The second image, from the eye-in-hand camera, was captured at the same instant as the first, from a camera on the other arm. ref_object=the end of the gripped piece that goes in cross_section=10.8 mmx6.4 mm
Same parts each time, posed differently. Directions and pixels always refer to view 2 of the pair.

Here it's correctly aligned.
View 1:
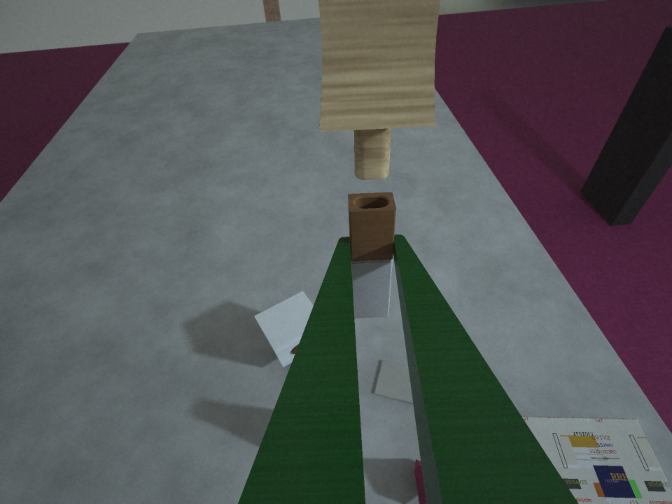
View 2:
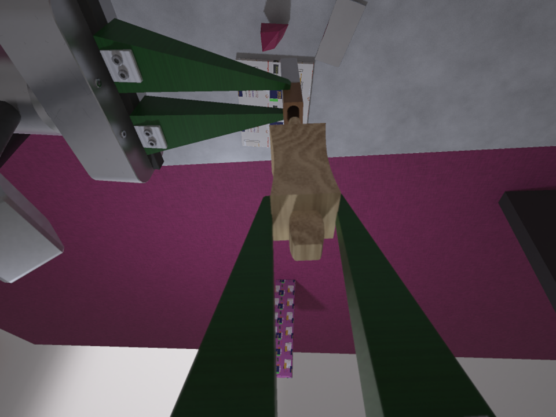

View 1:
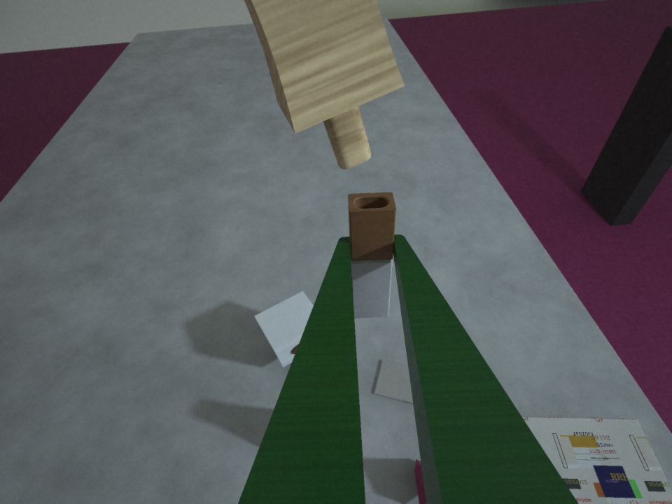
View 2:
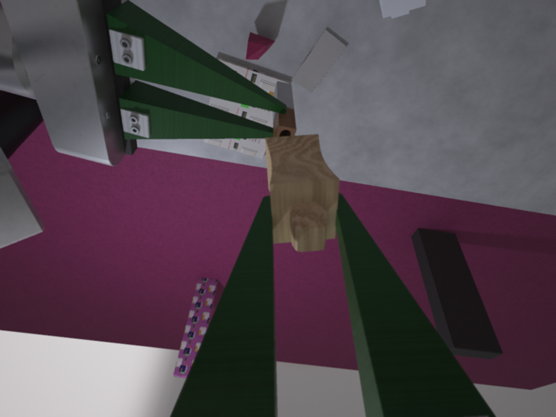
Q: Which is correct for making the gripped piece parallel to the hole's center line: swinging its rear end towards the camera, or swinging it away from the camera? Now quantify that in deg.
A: 14° away
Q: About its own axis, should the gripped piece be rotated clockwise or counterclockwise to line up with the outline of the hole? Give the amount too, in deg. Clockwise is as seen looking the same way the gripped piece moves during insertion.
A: 16° clockwise
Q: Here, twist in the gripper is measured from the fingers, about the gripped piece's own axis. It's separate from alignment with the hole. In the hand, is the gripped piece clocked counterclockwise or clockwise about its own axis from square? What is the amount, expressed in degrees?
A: 0°
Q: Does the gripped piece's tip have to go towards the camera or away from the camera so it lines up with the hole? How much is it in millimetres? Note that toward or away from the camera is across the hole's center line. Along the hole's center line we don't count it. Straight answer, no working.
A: 4.9 mm away
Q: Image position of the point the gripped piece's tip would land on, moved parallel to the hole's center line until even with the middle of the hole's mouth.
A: [287, 130]

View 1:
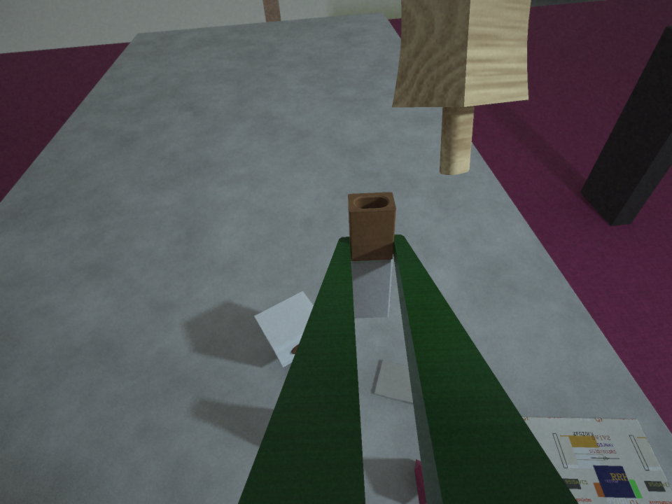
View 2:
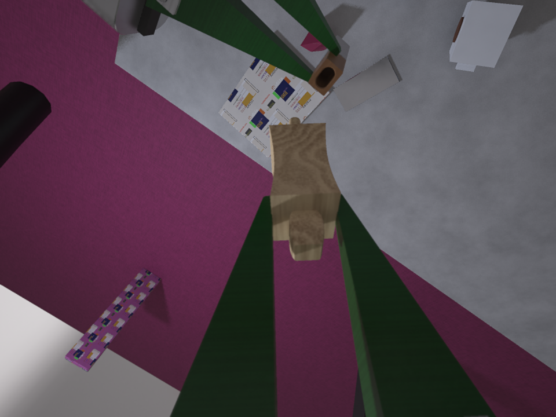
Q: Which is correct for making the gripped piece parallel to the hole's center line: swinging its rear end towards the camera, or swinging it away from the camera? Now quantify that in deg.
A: 4° towards
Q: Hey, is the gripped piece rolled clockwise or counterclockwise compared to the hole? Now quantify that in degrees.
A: 35° counterclockwise
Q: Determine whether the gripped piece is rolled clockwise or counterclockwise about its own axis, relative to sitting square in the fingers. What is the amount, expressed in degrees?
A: 0°
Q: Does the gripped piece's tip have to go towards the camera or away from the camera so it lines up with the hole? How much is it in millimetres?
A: 26.4 mm towards
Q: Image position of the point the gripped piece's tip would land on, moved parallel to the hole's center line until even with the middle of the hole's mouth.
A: [297, 118]

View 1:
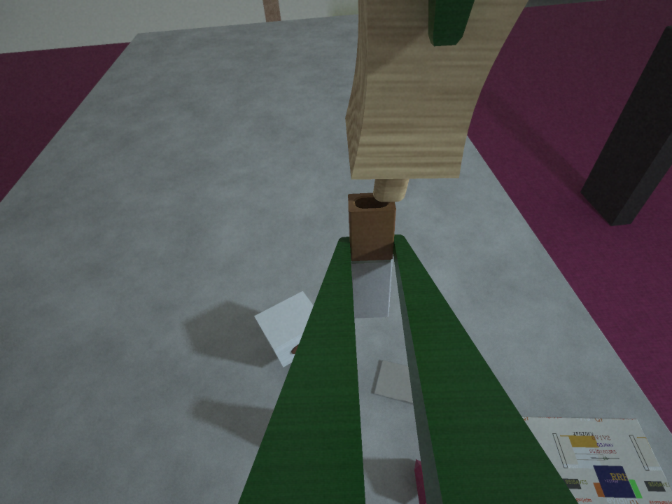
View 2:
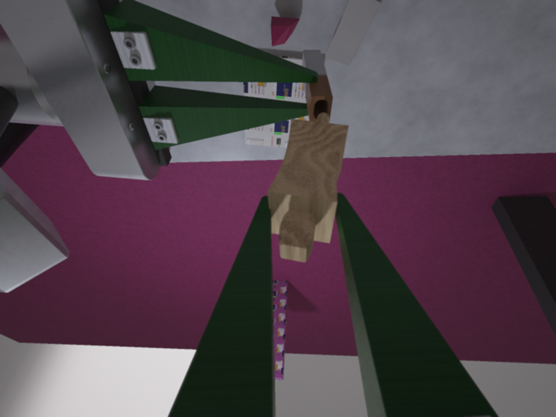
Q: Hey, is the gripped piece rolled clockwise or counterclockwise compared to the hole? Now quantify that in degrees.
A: 2° counterclockwise
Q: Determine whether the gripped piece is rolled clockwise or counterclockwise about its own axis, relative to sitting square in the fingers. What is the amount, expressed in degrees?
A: 0°
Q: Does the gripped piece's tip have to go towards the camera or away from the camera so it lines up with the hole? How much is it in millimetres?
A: 6.3 mm towards
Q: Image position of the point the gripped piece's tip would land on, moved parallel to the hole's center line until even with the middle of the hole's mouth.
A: [323, 119]
